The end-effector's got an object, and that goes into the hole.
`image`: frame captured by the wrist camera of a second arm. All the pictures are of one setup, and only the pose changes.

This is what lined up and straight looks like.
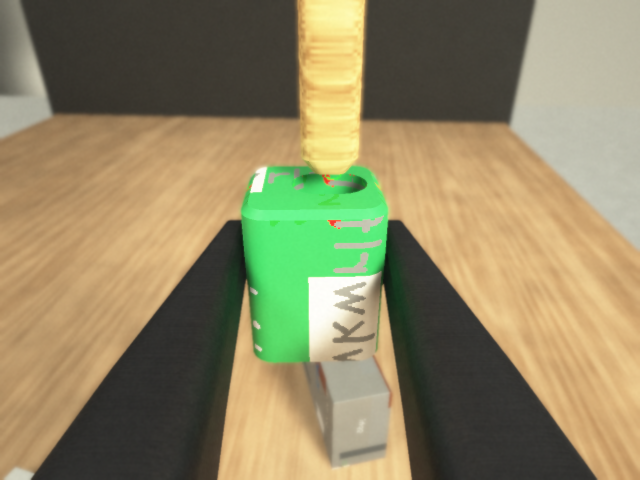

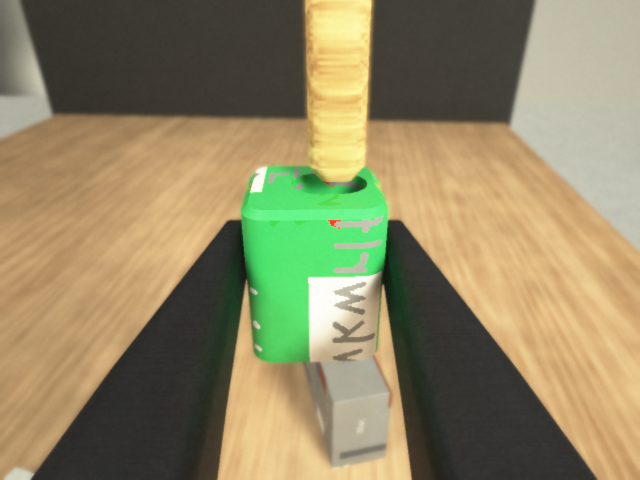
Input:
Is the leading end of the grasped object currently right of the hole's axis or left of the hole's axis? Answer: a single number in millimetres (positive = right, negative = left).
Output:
+2
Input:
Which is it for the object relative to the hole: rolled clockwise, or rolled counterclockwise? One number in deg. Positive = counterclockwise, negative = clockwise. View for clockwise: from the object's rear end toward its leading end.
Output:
0
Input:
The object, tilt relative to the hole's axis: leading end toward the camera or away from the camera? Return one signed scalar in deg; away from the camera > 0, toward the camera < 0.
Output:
0

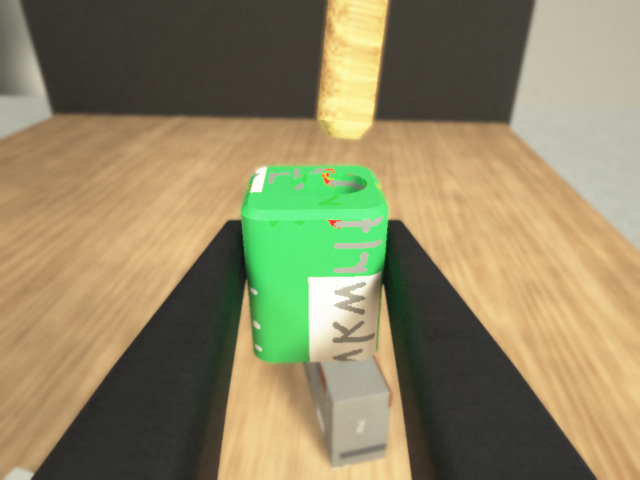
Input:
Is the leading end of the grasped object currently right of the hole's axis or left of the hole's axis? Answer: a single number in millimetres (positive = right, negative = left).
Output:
+3
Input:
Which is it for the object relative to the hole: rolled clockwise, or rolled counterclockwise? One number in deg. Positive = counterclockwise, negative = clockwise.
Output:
+22
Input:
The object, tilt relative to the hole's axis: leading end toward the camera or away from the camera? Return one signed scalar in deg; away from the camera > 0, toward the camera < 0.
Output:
-12

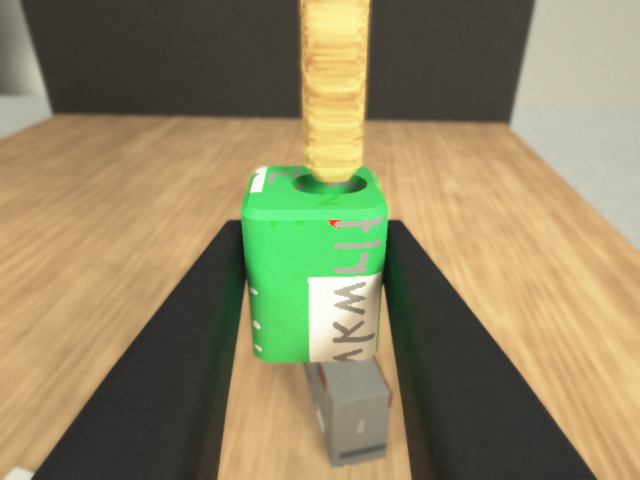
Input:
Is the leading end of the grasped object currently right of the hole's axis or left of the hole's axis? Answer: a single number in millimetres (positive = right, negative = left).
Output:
+1
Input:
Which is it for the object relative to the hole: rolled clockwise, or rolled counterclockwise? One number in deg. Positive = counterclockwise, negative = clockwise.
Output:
-1
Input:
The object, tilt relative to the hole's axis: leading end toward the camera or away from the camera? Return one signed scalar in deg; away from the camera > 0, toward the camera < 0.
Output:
0

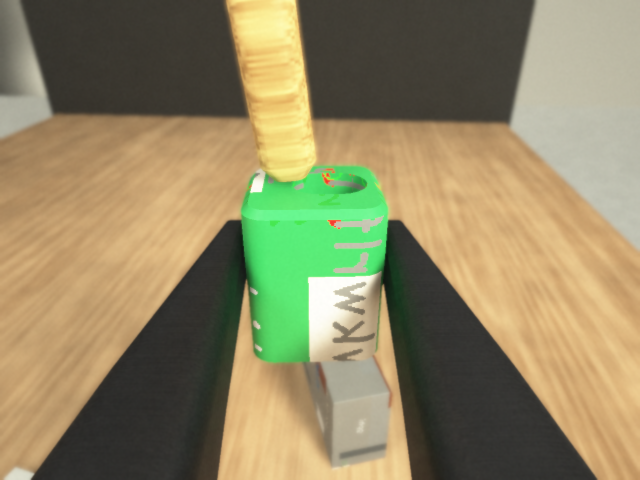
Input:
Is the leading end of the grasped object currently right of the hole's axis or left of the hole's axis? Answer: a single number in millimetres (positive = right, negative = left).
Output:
-10
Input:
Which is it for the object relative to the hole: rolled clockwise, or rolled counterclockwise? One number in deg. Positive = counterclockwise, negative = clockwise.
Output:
-4
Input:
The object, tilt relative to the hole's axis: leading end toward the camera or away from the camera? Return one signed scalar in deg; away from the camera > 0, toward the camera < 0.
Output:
+3

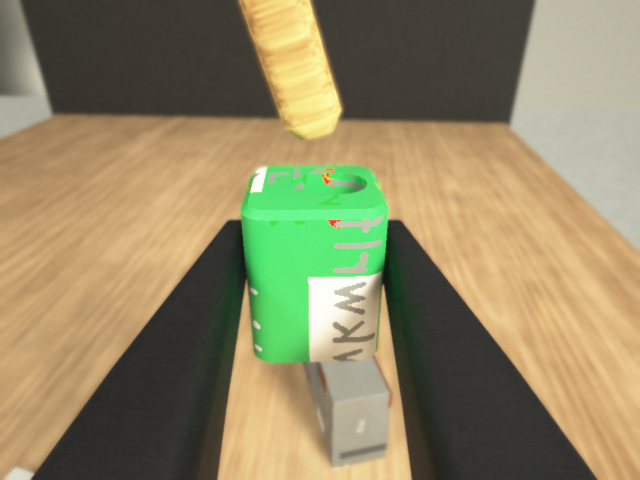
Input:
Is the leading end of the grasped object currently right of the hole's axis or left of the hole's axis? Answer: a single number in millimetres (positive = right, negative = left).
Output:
-3
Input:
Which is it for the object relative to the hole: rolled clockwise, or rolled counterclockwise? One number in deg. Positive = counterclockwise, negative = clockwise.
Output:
-2
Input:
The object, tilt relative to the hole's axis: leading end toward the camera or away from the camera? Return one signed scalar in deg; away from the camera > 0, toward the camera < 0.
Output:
+2

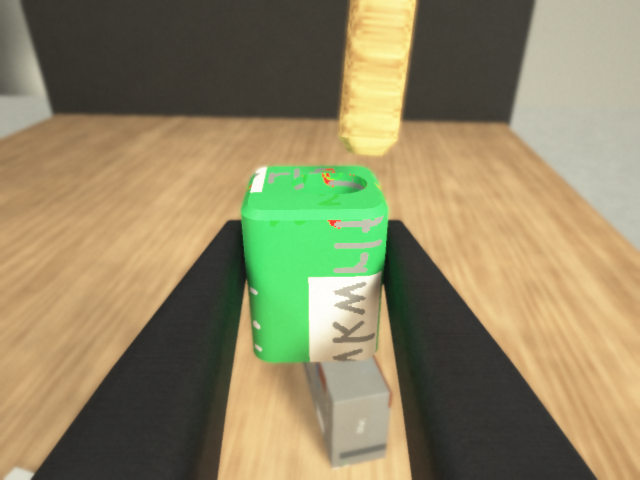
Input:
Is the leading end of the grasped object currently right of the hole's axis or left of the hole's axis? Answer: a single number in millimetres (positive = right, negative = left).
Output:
+9
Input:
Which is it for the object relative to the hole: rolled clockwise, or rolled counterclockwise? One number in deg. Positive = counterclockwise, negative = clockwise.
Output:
+2
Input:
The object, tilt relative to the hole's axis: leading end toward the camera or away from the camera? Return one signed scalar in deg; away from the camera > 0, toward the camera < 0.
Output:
-8

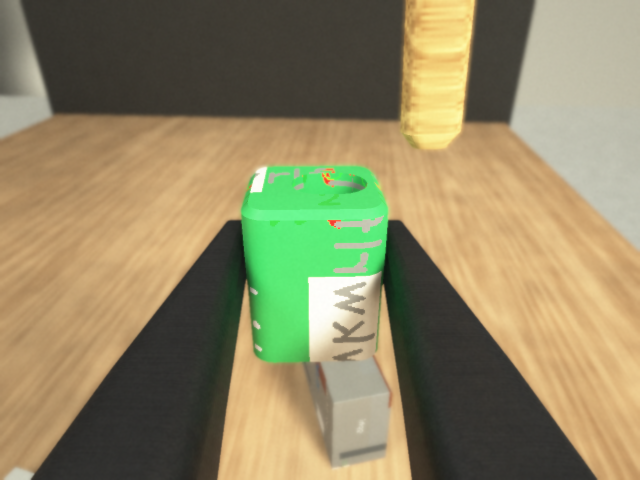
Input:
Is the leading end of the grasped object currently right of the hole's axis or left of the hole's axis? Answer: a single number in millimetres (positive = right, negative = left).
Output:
+25
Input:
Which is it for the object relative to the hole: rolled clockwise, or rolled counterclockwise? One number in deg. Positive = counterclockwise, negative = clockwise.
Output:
-2
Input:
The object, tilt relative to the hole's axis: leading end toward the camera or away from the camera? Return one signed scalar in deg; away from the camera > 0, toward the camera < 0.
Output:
0
